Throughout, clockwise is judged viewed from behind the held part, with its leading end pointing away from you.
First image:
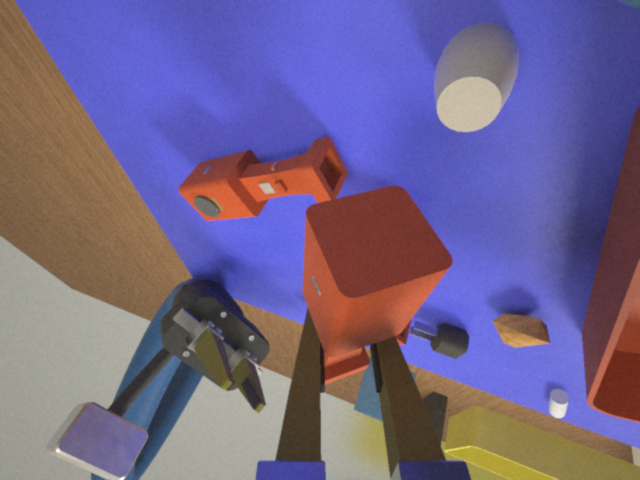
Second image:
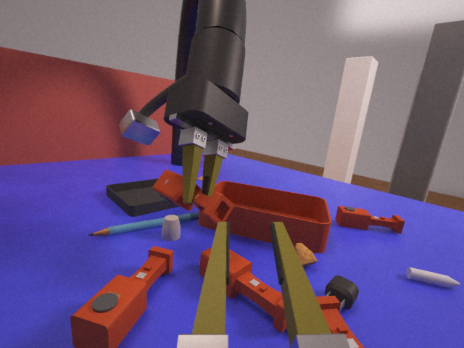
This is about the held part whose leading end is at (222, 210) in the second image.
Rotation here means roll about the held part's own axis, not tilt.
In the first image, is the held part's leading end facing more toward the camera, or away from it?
away

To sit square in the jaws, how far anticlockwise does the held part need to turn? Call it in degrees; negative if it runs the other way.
-20

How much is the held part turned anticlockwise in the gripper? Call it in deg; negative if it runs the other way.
20
